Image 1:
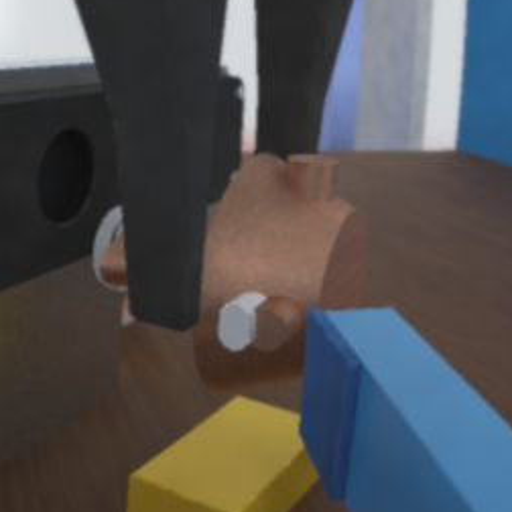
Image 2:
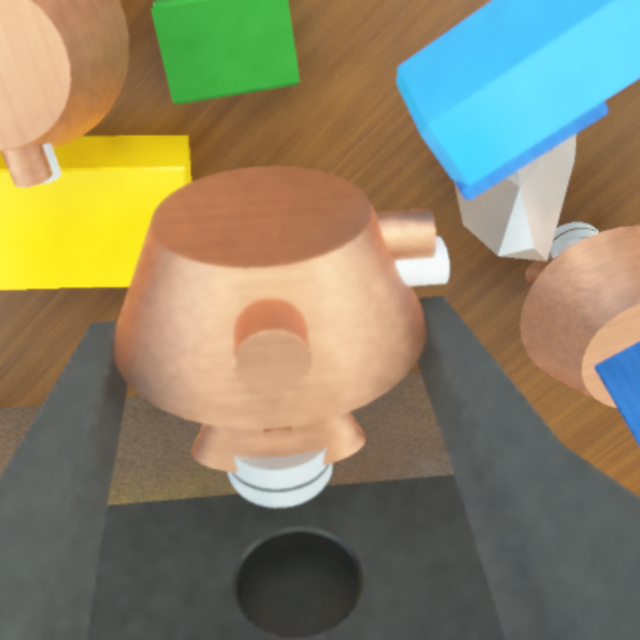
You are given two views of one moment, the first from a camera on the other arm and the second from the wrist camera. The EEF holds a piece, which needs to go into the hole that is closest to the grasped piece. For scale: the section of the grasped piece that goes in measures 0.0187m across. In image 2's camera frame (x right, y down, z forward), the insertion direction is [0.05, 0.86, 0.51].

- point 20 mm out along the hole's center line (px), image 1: [145, 191]
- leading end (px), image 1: [115, 245]
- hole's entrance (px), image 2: [297, 578]
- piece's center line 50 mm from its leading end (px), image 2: [262, 223]

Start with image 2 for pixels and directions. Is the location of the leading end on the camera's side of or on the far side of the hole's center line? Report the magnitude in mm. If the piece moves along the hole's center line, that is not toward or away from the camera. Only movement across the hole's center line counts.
far side, 14 mm

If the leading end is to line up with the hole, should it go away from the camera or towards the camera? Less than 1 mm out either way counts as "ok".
towards

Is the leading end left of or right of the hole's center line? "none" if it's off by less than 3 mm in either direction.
none
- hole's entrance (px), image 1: [68, 177]
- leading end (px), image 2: [280, 469]
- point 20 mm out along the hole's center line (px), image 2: [291, 495]
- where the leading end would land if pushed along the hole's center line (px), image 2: [284, 516]
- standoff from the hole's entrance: 12 mm
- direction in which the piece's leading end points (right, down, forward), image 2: [0.05, 0.86, 0.51]
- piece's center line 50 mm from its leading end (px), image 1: [333, 291]
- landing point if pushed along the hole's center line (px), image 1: [70, 235]

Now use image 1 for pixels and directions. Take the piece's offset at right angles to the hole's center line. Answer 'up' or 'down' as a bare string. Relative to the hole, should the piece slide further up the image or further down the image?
up

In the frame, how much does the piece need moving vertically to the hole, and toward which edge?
13 mm, toward the top edge

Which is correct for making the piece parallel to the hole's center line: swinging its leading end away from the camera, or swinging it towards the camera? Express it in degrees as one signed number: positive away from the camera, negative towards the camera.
0

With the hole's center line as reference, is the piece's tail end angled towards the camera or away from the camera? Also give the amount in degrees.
0°
